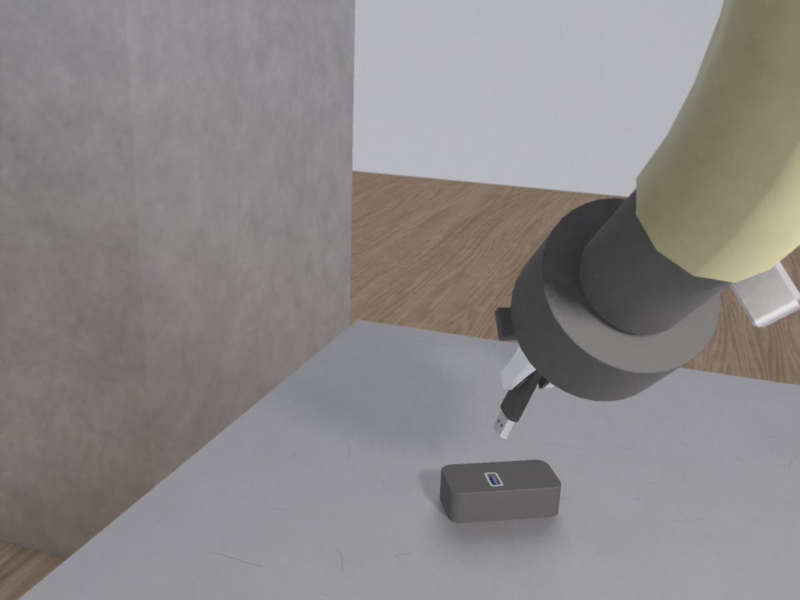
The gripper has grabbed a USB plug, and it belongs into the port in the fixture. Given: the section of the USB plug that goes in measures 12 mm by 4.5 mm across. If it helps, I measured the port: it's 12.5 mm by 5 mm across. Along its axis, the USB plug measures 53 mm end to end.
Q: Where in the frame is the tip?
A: [499, 433]

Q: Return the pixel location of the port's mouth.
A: [493, 479]

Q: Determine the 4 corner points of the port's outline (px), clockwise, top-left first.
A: [486, 473], [494, 473], [501, 484], [492, 485]

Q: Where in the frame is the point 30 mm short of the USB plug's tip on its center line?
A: [523, 386]

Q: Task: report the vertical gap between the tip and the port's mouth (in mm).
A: 28.0 mm

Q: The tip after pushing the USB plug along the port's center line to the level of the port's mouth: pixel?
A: [495, 478]

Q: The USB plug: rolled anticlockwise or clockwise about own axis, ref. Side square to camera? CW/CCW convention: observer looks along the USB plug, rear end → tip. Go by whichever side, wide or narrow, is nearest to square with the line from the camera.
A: anticlockwise

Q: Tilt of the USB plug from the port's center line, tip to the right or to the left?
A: left

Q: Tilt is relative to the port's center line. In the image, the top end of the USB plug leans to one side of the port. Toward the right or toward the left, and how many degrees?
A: Toward the right, 21°

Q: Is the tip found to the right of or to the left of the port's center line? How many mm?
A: right, 1.1 mm

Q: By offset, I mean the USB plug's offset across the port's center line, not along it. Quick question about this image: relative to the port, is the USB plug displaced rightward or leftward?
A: It's displaced rightward.

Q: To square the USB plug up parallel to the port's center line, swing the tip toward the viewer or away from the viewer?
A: away

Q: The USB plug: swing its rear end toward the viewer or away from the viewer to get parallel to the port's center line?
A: toward
